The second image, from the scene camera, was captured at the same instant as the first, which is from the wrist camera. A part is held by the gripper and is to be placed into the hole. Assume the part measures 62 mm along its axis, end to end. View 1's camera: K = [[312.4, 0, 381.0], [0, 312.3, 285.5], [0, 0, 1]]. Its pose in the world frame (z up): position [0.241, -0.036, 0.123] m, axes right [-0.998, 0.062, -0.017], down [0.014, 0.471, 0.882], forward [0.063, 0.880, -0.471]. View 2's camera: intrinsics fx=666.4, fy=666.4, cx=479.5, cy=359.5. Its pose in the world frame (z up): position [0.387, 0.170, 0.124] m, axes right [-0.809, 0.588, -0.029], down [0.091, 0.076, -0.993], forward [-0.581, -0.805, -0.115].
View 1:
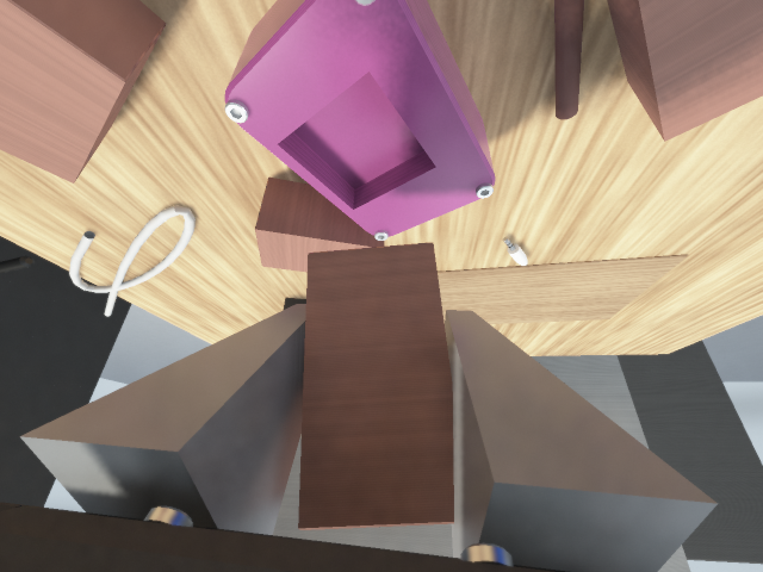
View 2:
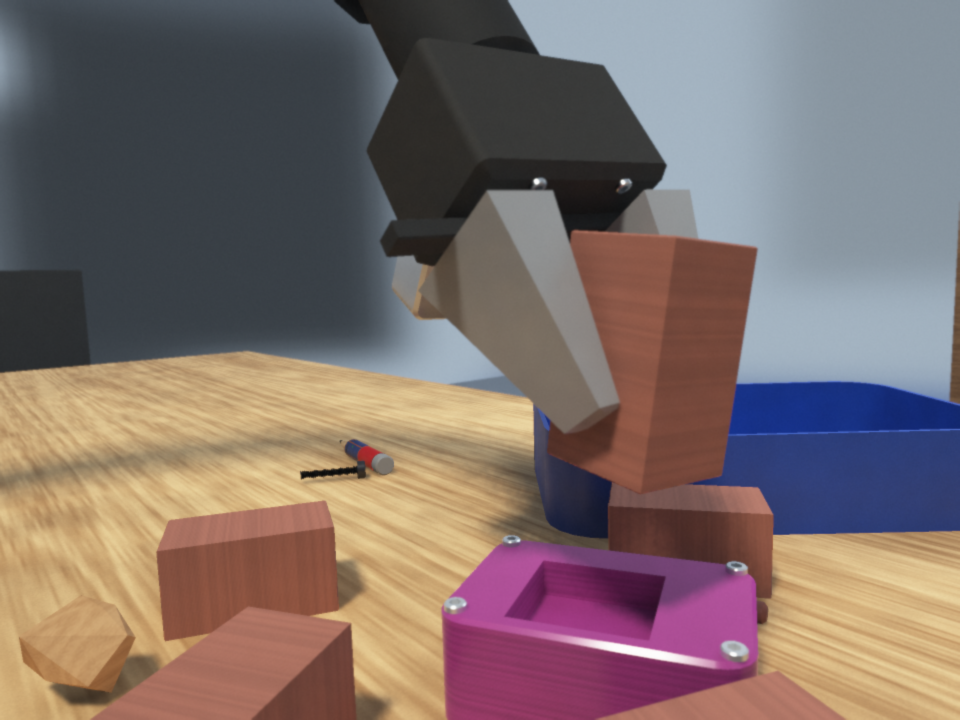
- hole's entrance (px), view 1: [359, 156]
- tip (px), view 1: [375, 272]
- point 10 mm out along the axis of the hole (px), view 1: [357, 176]
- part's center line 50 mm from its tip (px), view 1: [385, 449]
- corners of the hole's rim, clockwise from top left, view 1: [277, 144], [369, 71], [436, 167], [353, 209]
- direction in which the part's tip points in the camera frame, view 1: [-0.06, -0.93, 0.37]
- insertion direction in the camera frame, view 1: [0.02, -0.88, 0.47]
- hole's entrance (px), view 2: [589, 595]
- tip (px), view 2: [632, 465]
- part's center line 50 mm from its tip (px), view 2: [657, 283]
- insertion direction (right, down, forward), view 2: [0.03, 0.99, 0.12]
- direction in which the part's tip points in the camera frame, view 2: [-0.09, 0.98, 0.17]
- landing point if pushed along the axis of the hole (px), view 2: [633, 603]
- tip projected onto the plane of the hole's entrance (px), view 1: [378, 180]

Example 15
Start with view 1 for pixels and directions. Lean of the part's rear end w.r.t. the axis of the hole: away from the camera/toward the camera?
away

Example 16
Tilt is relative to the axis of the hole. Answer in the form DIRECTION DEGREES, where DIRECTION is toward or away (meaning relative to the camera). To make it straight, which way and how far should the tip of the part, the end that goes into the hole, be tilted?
away 6

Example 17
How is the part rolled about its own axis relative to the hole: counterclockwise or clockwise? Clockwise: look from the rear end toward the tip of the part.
clockwise

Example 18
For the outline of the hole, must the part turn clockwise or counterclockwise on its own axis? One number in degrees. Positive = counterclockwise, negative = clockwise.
32

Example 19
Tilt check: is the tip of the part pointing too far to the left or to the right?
left

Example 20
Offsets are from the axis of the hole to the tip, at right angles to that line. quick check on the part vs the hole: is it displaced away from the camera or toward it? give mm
away from the camera, 10 mm

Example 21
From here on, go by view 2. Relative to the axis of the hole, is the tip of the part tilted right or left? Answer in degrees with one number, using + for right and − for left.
-7

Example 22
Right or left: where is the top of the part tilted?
right
